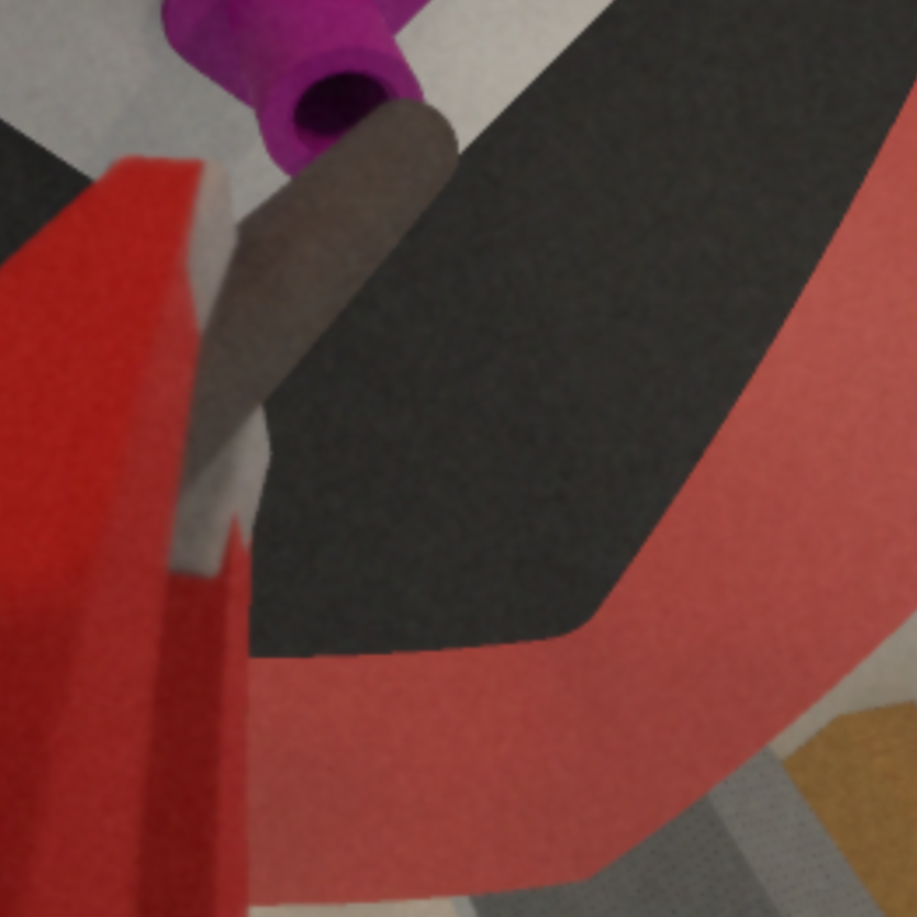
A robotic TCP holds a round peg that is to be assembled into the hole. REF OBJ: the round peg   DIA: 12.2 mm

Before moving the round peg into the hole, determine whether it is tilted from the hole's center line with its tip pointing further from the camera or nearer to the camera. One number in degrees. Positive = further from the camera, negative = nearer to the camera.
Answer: +28
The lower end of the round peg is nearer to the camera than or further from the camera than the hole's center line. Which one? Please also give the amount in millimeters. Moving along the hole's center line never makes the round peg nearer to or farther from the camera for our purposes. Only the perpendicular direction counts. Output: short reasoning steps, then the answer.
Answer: Tip at (409, 146), hole at (344, 120)
Gap along the axis ≈ 7.8 mm
Pushed straight in, it lands at (392, 112)
Its miss has a component of 12.8 px further from the camera
Scale that way ≈ 6.52 px/mm
Offset = 12.8 / 6.52 = 2.0 mm
=> further, 2.0 mm
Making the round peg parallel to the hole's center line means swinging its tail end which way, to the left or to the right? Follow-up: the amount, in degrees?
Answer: right, 25°
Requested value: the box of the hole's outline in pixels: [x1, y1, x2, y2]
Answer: [294, 76, 393, 162]
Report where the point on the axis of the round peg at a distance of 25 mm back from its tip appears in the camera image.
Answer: (333, 223)
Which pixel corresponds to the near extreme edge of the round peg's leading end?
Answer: (398, 98)
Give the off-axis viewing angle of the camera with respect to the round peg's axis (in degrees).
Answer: 26°
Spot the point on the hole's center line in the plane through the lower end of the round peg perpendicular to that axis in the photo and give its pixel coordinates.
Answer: (359, 155)
